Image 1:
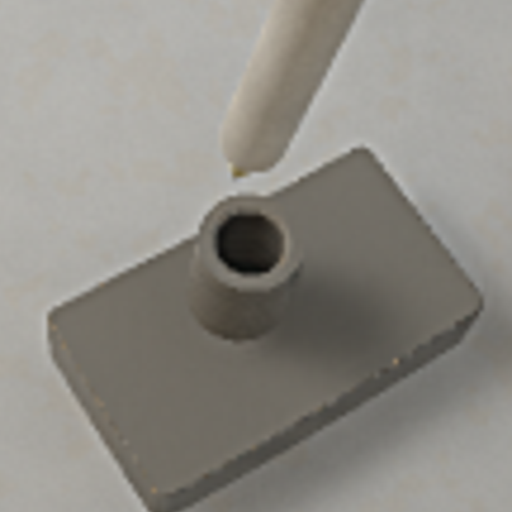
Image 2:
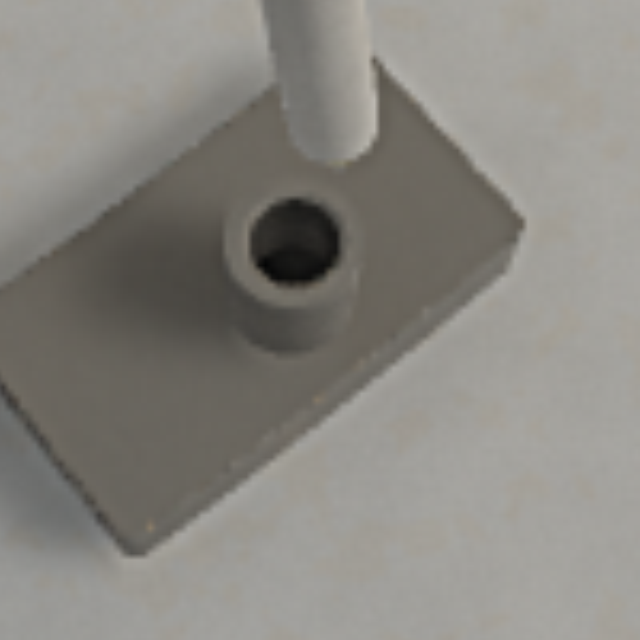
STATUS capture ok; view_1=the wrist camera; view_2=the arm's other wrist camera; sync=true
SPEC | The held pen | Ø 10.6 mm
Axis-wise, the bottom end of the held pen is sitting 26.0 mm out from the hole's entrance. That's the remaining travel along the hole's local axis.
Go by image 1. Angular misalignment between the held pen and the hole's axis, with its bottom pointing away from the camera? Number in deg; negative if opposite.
1
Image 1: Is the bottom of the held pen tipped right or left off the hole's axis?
Left
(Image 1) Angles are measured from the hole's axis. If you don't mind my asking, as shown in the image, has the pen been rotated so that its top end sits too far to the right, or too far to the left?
Its top end sits 6° too far to the right.
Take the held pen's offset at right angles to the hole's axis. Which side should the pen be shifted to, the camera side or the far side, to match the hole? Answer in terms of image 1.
The far side, 2 mm.
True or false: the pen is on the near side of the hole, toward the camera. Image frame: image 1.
True
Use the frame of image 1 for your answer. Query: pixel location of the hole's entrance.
[250, 241]
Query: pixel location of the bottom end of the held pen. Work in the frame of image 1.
[235, 176]
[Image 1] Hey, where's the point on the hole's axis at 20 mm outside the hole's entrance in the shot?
[263, 191]
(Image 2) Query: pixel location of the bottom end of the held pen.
[340, 164]
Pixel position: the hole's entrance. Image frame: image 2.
[294, 240]
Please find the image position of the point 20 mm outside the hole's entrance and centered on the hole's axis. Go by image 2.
[297, 191]
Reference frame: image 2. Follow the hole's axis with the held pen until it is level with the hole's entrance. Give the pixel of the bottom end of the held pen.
[333, 231]
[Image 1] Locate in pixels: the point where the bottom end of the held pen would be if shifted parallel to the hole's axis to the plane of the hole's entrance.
[220, 243]
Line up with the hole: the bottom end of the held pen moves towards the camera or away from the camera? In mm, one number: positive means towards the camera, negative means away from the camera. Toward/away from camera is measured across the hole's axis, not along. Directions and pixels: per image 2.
2
